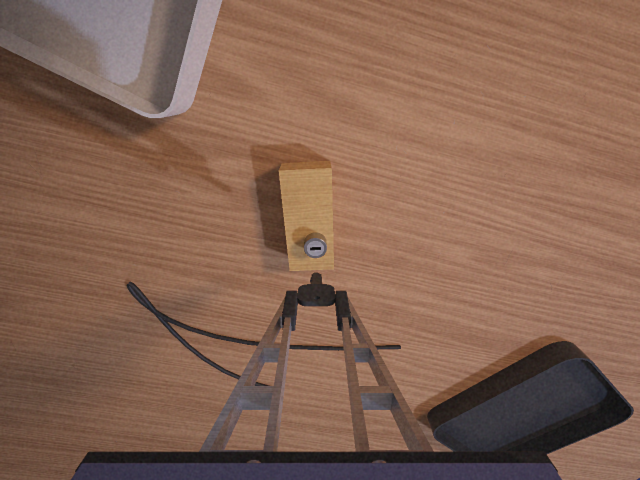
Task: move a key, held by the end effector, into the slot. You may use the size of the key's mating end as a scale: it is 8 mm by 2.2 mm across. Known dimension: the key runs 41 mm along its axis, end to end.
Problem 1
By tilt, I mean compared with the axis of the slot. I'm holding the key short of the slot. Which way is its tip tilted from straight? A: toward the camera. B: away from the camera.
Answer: B
